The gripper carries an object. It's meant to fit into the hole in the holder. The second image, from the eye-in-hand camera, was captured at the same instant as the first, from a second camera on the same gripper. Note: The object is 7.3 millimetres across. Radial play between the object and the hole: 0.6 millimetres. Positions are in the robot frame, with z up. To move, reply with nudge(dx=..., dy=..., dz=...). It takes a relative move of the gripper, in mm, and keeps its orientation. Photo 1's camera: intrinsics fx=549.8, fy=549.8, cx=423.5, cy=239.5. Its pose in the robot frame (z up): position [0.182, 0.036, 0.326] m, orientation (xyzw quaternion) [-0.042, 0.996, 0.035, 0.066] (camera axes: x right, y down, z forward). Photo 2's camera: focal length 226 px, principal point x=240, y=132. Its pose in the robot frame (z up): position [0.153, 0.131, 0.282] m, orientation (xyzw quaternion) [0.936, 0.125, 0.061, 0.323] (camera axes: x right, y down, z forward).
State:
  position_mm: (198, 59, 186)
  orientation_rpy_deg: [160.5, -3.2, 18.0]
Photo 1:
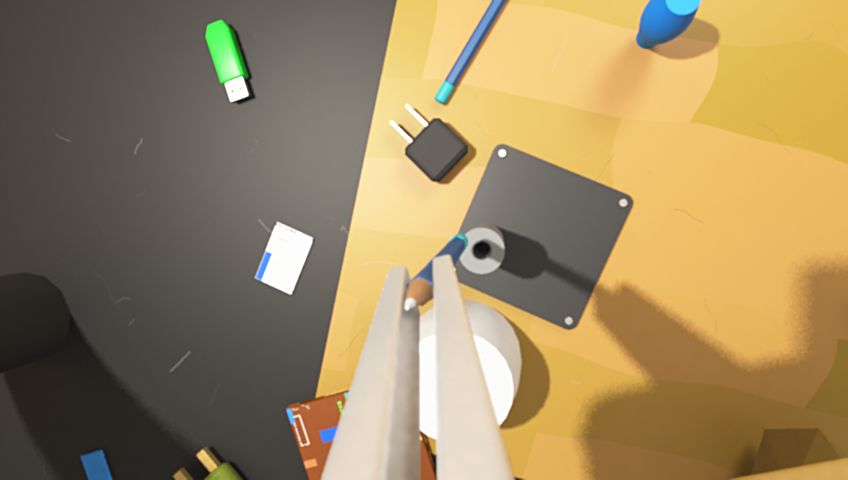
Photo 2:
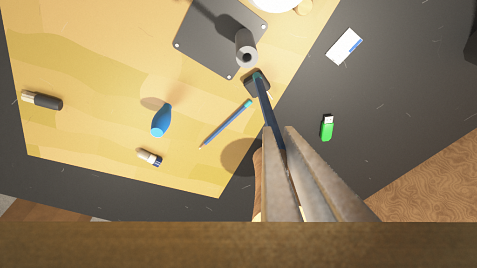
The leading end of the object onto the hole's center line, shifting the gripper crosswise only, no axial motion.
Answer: nudge(dx=-9, dy=5, dz=0)
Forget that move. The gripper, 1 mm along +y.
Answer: nudge(dx=0, dy=1, dz=0)
